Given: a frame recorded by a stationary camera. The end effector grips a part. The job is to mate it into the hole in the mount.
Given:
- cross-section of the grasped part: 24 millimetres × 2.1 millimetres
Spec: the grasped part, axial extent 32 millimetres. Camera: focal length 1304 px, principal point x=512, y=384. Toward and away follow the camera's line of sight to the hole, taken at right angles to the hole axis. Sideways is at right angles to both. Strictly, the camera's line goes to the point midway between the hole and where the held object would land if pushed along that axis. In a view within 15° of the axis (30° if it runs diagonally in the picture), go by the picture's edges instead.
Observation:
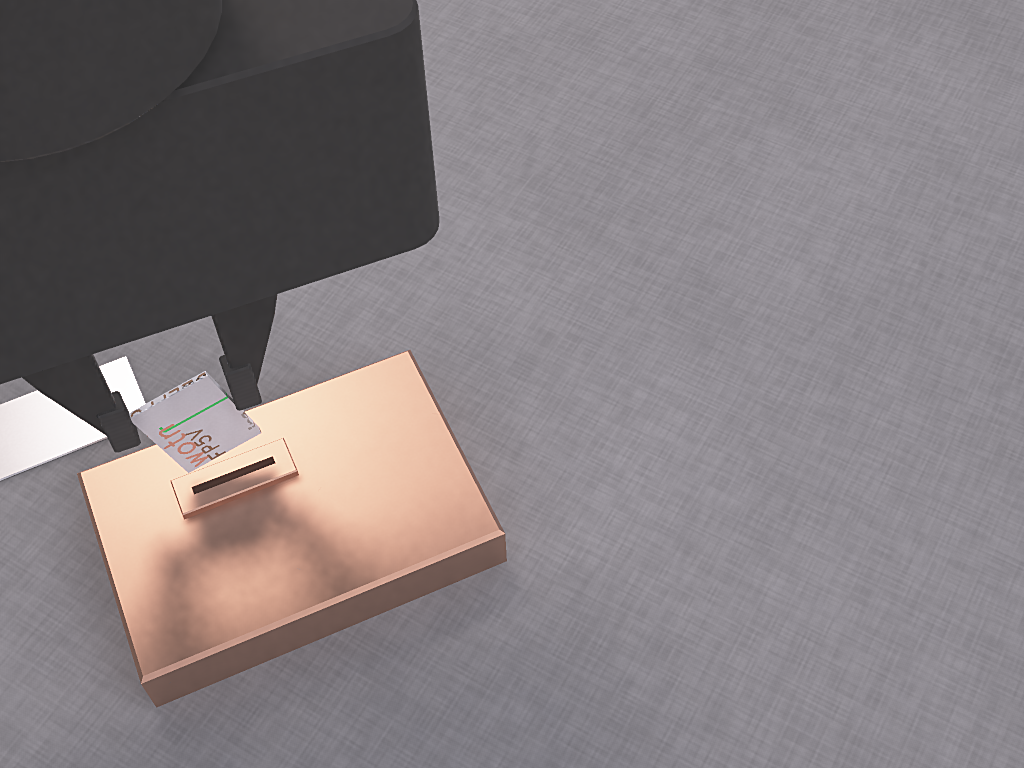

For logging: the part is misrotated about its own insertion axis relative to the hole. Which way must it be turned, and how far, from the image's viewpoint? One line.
counterclockwise 2 degrees

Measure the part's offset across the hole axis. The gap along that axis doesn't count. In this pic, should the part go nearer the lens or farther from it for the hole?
Nearer

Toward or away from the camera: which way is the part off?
Away from the camera

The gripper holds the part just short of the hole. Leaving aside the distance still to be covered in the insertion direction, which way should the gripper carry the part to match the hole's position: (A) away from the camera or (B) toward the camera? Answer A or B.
B

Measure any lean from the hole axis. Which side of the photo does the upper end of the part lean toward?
The left.
